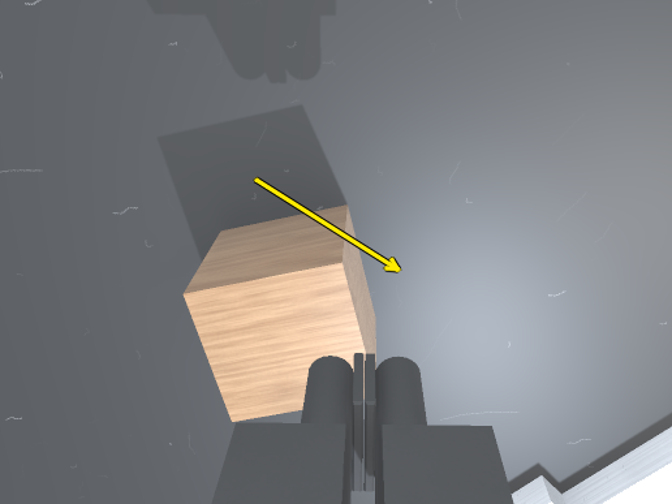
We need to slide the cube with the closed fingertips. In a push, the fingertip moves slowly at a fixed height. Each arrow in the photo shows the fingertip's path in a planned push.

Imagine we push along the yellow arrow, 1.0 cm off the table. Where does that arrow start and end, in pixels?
From (256, 179) to (397, 269)

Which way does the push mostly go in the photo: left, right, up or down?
right

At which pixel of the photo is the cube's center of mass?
(293, 307)

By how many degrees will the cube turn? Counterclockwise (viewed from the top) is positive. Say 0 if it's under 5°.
-24
